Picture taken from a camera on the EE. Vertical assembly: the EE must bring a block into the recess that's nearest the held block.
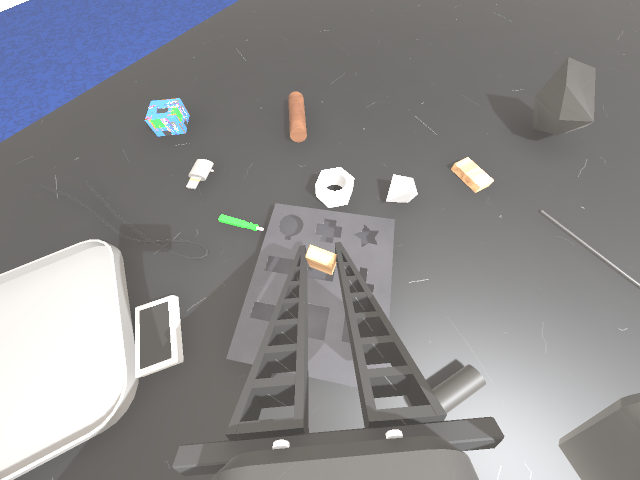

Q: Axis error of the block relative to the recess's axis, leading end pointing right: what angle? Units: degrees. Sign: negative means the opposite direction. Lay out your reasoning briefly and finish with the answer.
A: Leading end at [322, 265]
30 mm back along its center line: [321, 258]
If it were straight, that would be at [321, 252]
The difference has a component of 1.0 px left
At about 1.35 px/mm, that's 1.0 / 1.35 = 0.7 mm
Its back end leans asin(0.7 / 30) = 1° that way, so its leading end points right
=> 1

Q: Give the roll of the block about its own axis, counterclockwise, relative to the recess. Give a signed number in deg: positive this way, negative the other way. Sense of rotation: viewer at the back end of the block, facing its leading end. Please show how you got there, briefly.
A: Across its leading end, its midline runs from [312, 261] to [333, 269]
Matched to the recess, that would run from [312, 264] to [333, 267]
So it's rolled about 12° clockwise
=> -12

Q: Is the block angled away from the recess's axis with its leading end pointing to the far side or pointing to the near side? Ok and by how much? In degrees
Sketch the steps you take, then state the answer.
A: If it were straight, the block would be seen about 19° from end-on
It's seen about 10° from end-on
Its back end leans 19 - 10 = 9° to the near side, so its leading end points to the far side
=> far side, 9 deg

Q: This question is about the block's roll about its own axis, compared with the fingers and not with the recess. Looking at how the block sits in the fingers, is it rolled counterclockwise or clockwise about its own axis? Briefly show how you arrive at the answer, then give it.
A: Across its leading end, its midline runs from [312, 261] to [333, 269]
Square in the fingers, that would run from [312, 266] to [333, 264]
So it's rolled about 27° clockwise
=> clockwise

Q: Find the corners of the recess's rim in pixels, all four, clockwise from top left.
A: [309, 262], [335, 266], [332, 281], [305, 277]

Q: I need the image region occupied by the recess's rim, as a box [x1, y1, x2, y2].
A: [305, 262, 335, 281]

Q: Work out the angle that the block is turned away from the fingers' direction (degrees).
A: 49 deg

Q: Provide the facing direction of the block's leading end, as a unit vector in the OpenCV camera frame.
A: [0.05, 0.28, 0.96]

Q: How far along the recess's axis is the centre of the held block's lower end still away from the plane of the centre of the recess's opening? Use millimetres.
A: Unclear at this size: probably 2 to 25 mm. A closer look would help.

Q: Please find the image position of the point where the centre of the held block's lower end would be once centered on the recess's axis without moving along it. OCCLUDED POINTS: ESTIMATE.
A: [319, 264]

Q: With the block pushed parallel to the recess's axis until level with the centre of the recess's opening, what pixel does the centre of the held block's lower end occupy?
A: [323, 272]
